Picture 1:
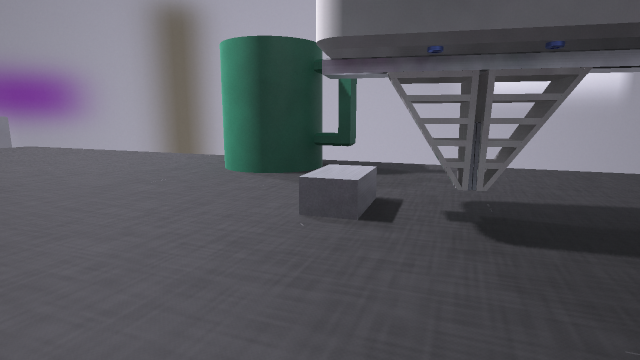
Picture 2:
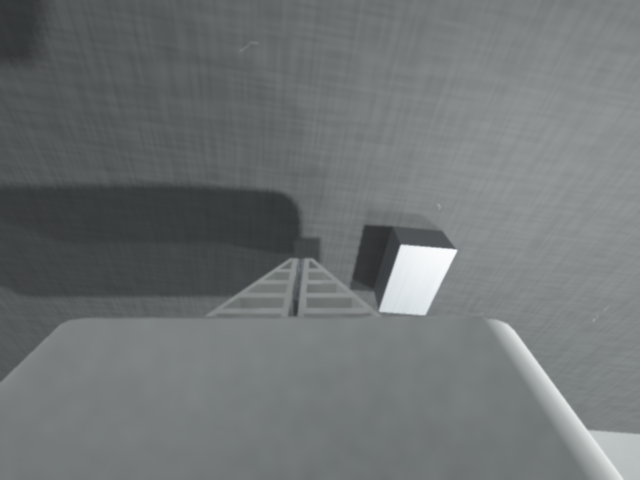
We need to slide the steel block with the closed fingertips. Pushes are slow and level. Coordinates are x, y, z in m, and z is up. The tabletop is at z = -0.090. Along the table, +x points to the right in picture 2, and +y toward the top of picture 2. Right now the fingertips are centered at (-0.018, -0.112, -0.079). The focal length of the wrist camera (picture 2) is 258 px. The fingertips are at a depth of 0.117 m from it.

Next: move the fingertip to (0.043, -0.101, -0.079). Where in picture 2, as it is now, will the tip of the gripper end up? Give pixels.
(443, 250)

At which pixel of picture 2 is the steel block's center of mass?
(409, 272)

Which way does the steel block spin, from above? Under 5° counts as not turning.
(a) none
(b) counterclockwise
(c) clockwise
c

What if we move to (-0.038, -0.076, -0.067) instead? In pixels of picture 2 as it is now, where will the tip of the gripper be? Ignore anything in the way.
(239, 208)

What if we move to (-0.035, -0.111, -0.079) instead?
(264, 267)

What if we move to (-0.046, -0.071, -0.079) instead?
(223, 184)

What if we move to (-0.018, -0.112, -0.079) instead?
(302, 269)
